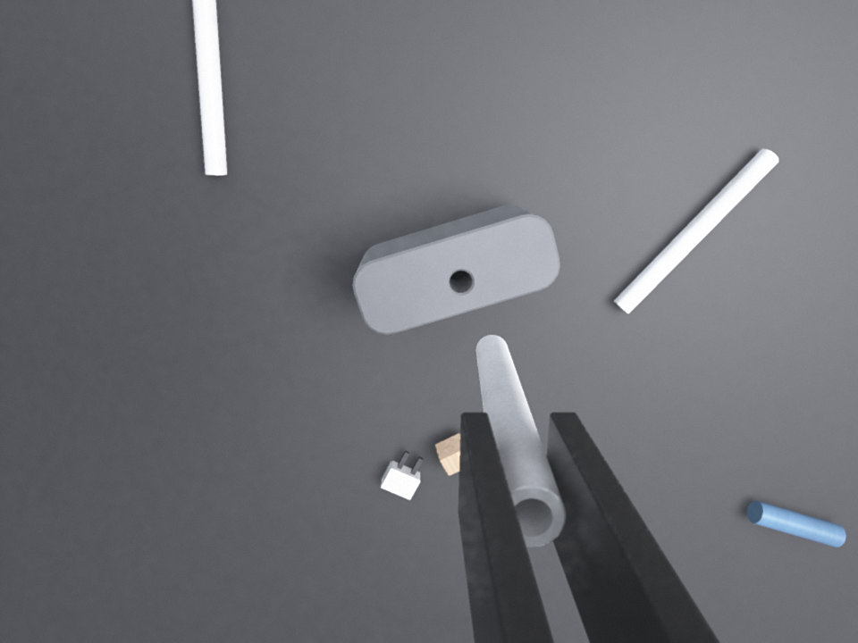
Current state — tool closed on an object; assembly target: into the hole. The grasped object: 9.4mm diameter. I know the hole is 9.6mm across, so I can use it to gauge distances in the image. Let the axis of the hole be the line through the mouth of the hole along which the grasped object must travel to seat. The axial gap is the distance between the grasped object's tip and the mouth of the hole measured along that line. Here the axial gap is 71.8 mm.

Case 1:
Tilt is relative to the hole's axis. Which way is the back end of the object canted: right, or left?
It's canted left.
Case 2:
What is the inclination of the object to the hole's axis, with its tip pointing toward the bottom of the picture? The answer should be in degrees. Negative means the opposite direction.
5
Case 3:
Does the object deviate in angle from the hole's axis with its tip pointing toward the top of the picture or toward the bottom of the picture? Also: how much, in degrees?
down, 5°
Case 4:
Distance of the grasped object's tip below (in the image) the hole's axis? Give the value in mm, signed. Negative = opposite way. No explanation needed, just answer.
5.2
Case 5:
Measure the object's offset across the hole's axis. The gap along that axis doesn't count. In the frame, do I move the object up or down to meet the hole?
up
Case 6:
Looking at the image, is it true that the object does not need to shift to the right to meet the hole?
Yes
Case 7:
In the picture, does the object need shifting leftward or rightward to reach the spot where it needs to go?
It needs shifting leftward.
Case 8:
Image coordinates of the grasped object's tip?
(491, 350)
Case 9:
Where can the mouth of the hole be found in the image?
(460, 282)
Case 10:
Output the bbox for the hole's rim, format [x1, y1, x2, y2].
[449, 270, 472, 293]
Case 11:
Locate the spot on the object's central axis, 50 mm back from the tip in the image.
(505, 406)
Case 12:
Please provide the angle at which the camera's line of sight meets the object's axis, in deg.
14°
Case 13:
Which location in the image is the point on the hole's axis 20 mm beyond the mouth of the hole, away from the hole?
(465, 293)
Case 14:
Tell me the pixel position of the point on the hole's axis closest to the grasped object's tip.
(480, 333)
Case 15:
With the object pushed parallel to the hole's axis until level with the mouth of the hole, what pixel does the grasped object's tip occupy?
(469, 294)
